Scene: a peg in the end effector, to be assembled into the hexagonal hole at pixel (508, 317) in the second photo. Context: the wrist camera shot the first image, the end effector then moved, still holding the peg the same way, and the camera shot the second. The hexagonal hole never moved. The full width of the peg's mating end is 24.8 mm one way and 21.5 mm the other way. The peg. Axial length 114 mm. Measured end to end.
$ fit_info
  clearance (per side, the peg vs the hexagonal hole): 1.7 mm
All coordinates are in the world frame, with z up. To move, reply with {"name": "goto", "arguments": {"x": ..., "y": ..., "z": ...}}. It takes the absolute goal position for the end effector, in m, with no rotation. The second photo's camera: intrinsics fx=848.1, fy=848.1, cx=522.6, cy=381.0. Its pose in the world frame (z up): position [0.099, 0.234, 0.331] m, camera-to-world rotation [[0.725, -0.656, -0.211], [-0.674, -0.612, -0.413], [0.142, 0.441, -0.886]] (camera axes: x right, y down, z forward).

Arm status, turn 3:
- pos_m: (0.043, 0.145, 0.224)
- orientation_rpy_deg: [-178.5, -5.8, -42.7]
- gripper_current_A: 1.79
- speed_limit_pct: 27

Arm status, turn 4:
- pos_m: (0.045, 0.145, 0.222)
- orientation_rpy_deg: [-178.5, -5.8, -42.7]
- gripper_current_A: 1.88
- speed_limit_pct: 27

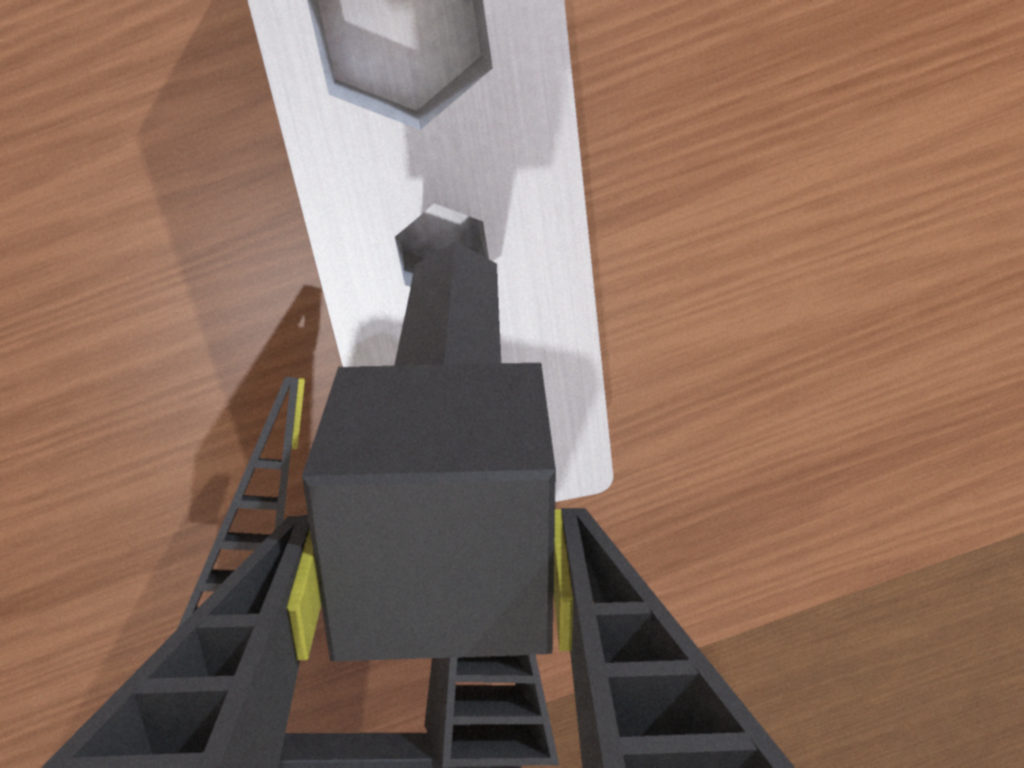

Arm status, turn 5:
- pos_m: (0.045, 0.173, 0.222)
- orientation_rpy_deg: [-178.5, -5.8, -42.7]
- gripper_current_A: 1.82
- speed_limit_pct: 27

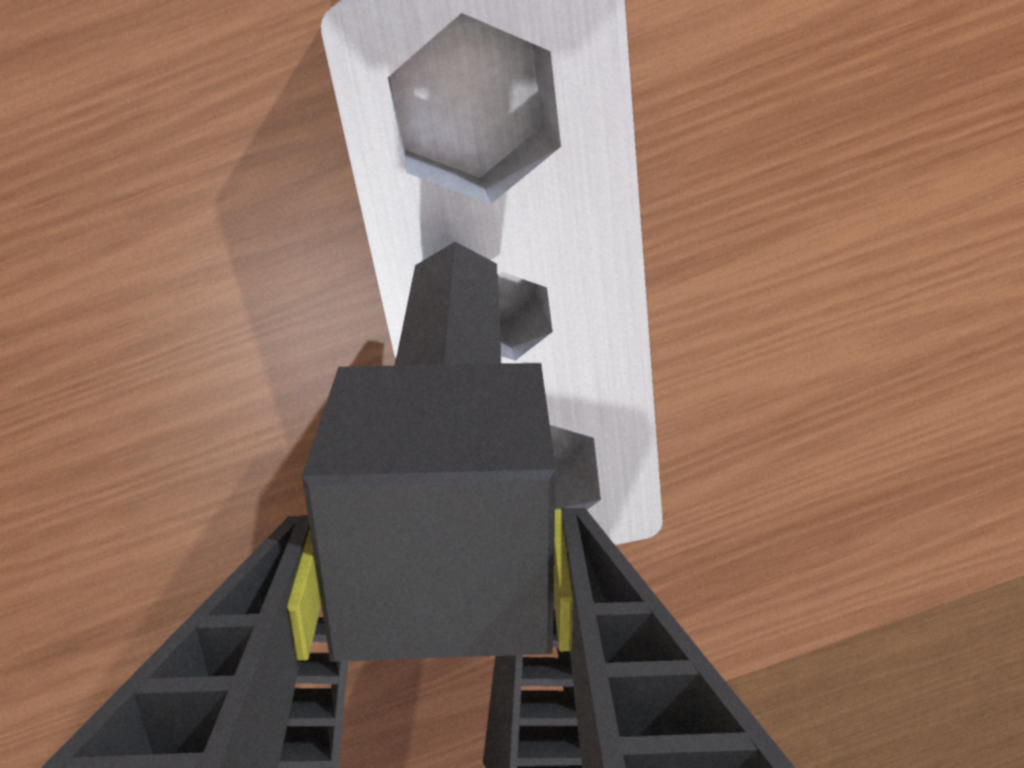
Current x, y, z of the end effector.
(0.045, 0.173, 0.222)
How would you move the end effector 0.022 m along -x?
{"name": "goto", "arguments": {"x": 0.023, "y": 0.173, "z": 0.222}}
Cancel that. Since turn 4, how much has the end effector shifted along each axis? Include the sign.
(0.000, 0.028, 0.000)
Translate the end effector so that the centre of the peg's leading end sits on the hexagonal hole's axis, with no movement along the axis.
{"name": "goto", "arguments": {"x": 0.045, "y": 0.150, "z": 0.222}}
